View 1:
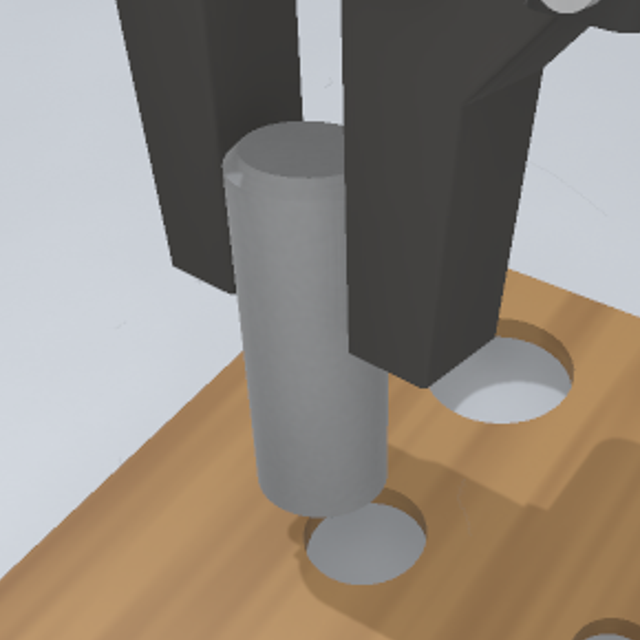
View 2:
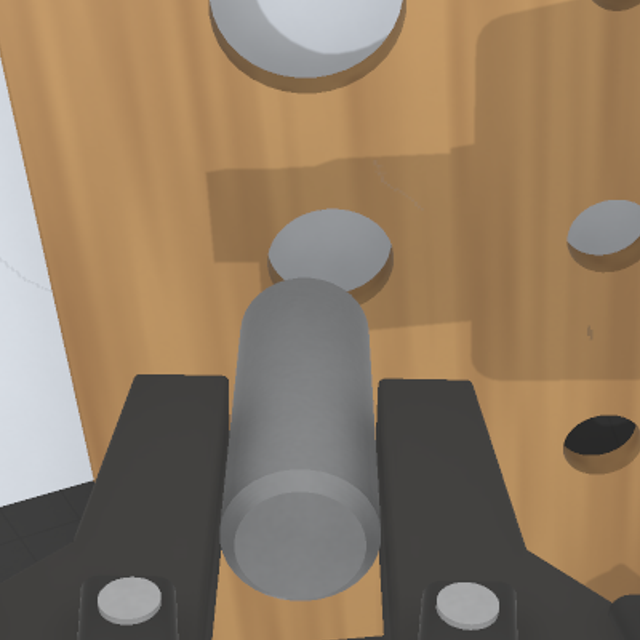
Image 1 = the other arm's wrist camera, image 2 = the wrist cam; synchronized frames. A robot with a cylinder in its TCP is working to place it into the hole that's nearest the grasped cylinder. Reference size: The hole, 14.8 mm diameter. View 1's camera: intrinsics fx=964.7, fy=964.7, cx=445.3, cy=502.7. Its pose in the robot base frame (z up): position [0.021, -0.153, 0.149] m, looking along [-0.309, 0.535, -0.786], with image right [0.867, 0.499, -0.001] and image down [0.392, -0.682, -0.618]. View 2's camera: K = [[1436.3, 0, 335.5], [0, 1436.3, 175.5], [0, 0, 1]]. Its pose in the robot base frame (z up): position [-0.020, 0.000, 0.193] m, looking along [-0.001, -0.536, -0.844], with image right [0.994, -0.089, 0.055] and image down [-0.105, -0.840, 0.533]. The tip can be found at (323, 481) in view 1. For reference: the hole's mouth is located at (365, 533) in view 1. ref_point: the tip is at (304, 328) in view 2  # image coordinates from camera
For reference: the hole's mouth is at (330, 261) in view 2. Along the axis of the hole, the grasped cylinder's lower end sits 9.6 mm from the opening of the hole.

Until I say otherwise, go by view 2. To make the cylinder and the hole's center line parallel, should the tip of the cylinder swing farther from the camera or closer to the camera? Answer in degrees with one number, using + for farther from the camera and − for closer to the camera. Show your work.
If it were straight, the cylinder would be seen about 38° from end-on
It's seen about 30° from end-on
Its tail end leans 38 - 30 = 8° closer to the camera, so its tip points farther from the camera
Answer: -8
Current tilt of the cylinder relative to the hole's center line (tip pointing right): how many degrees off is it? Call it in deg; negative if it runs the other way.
2
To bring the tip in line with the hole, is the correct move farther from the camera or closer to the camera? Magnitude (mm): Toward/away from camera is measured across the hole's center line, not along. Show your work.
View 2: tip at (304, 328), hole at (330, 261)
View 1: tip at (323, 481), hole at (365, 533)
Let g be the gap along the axis, d the offset away from view 2's camera, and s the offset to the right in view 2
s ≈ -3.5 mm
In view 2 it looks 7.2 mm out along the axis: 0.58 g + 0.81 d + 0.01 s = 7.2
In view 1 it looks 6.3 mm out along the axis: 0.6 g - 0.61 d - 0.52 s = 6.3
Solving: g = 9.6 mm, d = 2.1 mm
Answer: 2.1 mm closer
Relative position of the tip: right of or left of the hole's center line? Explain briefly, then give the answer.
Tip at (304, 328), hole at (330, 261)
Gap along the axis ≈ 9.6 mm
Pushed straight in, it lands at (301, 278)
Its miss has a component of 30.1 px left
Scale that way ≈ 8.52 px/mm
Offset = 30.1 / 8.52 = 3.5 mm
Answer: left
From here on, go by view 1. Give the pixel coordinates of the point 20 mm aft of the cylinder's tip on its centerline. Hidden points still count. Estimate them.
(315, 330)
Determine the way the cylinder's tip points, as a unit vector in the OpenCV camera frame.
[-0.05, 0.73, 0.69]
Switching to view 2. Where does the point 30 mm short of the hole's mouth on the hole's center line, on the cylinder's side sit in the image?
(346, 437)
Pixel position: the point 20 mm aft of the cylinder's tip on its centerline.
(302, 429)
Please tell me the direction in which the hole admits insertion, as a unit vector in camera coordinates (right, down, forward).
[-0.06, -0.53, 0.84]
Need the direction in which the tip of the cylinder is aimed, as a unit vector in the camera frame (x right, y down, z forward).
[-0.01, -0.40, 0.92]
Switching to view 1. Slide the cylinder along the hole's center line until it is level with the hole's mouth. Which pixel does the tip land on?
(331, 532)
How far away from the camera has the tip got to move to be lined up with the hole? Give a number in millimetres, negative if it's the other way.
-0.8
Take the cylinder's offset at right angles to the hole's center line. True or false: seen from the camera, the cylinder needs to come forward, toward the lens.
True
